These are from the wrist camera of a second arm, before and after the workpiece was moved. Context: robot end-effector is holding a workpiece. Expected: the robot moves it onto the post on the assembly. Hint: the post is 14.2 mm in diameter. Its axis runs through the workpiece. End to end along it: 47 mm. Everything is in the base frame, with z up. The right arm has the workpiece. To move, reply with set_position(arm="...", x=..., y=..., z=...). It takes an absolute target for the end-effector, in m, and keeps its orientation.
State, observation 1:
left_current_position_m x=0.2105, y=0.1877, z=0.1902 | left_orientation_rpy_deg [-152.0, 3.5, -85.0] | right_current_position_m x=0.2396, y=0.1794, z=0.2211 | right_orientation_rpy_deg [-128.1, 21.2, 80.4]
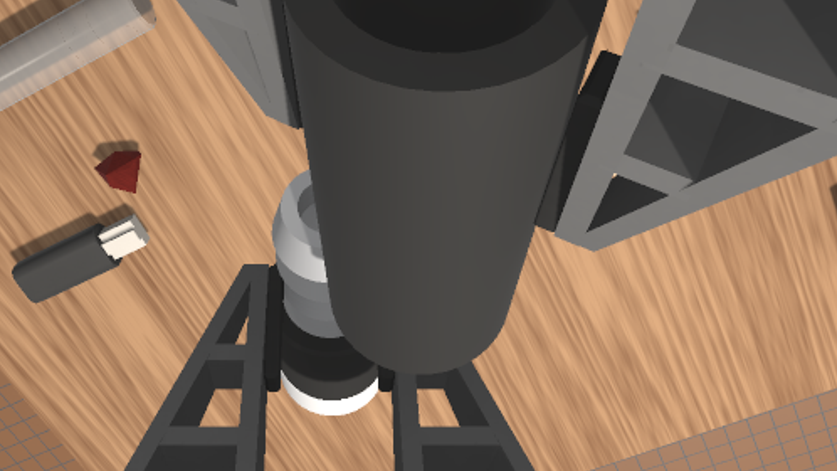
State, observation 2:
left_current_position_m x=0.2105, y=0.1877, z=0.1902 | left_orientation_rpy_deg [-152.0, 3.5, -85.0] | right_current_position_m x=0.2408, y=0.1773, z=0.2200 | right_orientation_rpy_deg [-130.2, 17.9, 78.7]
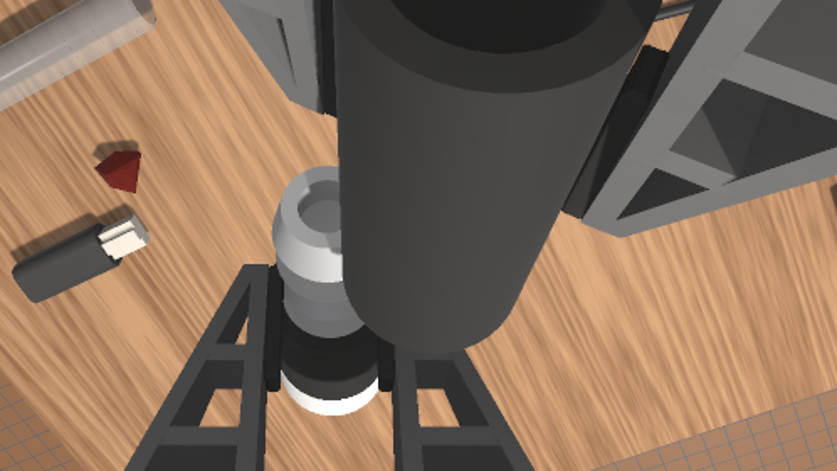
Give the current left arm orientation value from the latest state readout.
[-152.0, 3.5, -85.0]
